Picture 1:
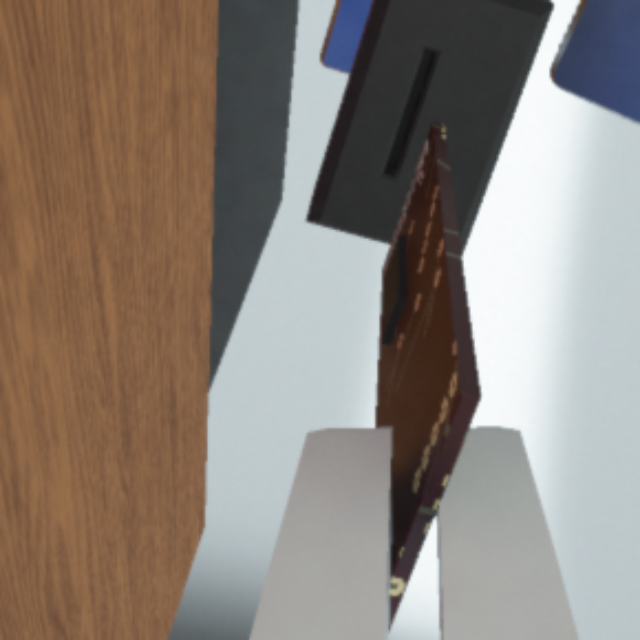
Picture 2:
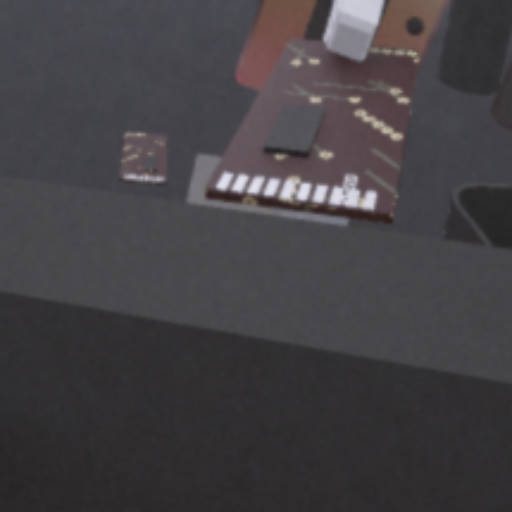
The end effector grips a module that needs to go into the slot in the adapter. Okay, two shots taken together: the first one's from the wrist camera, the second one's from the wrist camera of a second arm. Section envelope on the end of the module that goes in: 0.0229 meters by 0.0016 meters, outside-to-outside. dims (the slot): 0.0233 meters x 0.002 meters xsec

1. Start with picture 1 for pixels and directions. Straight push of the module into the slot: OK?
Not yet. Move the module 3.0 mm to the near side. Then push it straight in.
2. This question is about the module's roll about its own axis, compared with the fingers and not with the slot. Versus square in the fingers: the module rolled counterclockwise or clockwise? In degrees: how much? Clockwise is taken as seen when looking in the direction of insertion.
18° clockwise
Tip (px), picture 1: (412,197)
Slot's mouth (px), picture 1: (409,114)
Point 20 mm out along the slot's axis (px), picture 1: (410,164)
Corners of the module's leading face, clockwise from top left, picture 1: (432,121), (443,124), (393,270), (382,267)
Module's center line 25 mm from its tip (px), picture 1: (415,308)
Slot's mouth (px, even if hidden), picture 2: (269,369)
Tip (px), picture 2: (295,206)
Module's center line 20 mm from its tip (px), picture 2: (324,128)
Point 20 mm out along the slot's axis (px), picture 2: (311,238)
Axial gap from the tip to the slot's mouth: 24.3 mm
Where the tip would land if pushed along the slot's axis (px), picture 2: (239,354)
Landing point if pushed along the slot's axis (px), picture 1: (410,131)
